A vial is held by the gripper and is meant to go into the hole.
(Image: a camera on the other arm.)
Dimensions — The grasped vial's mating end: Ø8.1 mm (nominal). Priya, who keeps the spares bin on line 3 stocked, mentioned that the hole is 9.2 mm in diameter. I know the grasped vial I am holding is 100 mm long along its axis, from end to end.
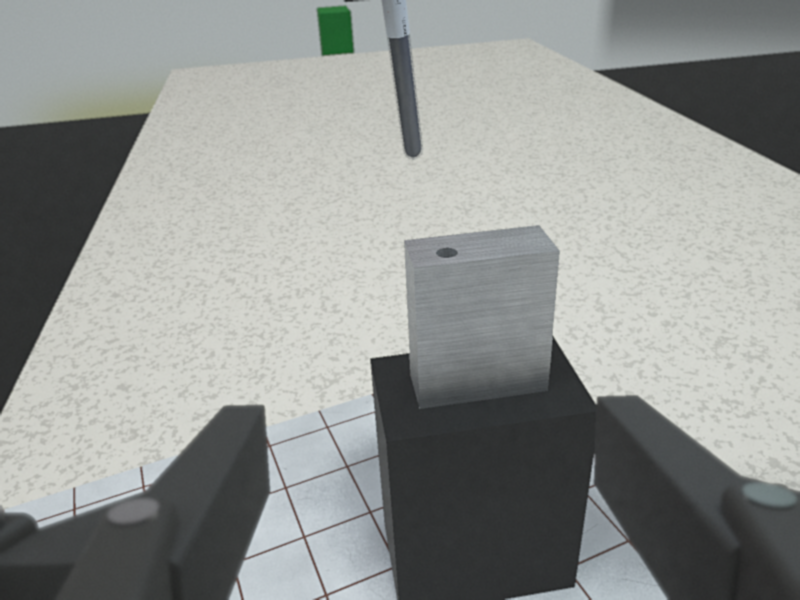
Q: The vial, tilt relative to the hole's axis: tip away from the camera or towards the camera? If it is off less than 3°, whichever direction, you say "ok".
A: Away
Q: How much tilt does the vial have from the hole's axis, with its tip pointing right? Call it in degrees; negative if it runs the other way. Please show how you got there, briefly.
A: Tip at [414, 158]
50 mm back along its center line: [397, 31]
If it were straight, that would be at [409, 24]
The difference has a component of 10.8 px left
At about 2.83 px/mm, that's 10.8 / 2.83 = 3.8 mm
Its top leans asin(3.8 / 50) = 4° that way, so its tip points right
Answer: +4
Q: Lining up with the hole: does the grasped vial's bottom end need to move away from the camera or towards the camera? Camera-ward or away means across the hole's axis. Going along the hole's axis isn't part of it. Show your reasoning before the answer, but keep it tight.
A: Tip at [414, 158], hole at [446, 252]
Gap along the axis ≈ 39.2 mm
Pushed straight in, it lands at [417, 246]
Its miss has a component of 7.4 px away from the camera
Scale that way ≈ 1.09 px/mm
Offset = 7.4 / 1.09 = 6.8 mm
Answer: Towards
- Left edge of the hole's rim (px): [435, 253]
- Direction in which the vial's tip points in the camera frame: [0.13, 0.75, 0.65]
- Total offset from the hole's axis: 14.1 mm
